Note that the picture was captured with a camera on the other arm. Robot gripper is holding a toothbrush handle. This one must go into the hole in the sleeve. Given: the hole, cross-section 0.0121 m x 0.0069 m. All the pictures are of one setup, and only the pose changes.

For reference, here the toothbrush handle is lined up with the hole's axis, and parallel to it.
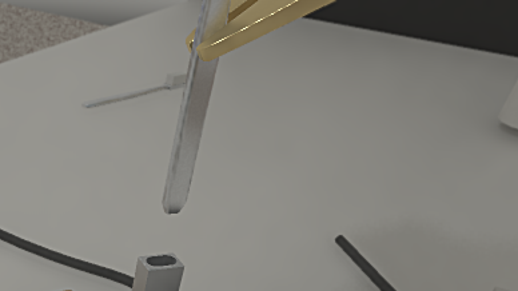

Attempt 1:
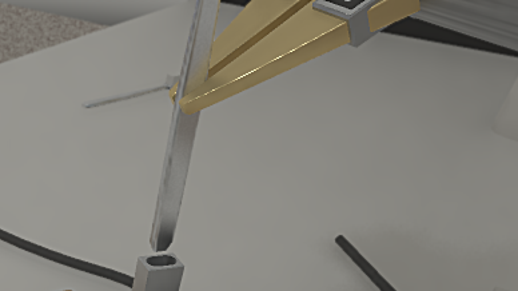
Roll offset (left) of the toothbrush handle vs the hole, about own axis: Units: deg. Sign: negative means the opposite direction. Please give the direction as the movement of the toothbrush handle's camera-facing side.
0

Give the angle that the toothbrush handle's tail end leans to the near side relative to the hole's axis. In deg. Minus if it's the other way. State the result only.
1
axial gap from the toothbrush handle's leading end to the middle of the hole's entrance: 5.1 mm

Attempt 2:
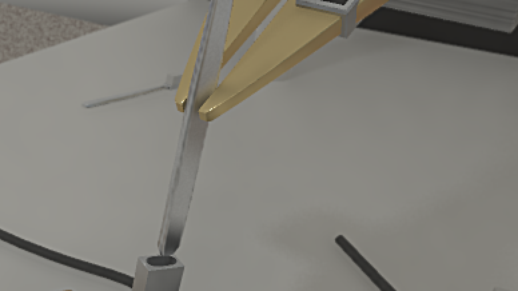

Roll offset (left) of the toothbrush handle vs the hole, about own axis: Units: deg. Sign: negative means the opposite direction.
-1

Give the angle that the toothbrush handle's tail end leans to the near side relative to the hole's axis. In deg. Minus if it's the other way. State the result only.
0
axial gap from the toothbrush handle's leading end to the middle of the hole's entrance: 3.2 mm

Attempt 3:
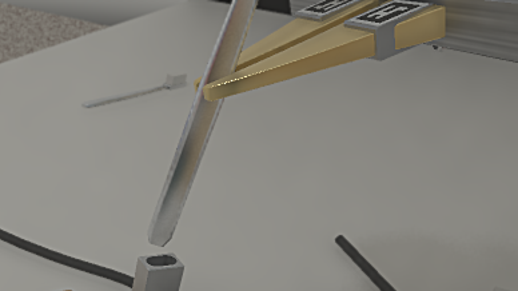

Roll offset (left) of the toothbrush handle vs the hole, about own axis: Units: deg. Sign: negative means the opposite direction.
26

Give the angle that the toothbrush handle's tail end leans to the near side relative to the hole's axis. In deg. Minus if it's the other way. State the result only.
-11
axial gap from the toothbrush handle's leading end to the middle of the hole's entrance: 7.6 mm
